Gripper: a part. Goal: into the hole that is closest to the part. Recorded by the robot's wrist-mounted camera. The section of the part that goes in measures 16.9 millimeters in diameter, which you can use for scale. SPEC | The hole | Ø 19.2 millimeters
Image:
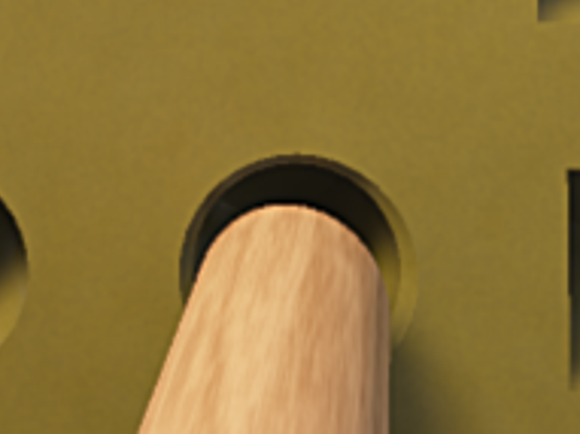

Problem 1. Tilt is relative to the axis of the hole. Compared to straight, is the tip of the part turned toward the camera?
No
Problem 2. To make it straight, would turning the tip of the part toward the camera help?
Yes
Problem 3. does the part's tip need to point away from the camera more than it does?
no
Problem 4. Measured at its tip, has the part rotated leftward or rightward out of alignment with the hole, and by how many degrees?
Rightward, 9°
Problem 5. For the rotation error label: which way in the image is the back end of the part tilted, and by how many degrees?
Left, 9°
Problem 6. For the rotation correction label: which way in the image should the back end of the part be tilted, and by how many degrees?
Right, 9°
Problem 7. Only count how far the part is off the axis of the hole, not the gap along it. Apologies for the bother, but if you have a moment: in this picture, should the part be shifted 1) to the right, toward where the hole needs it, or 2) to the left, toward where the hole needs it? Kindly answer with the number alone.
1
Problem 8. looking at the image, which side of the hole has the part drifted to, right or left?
left
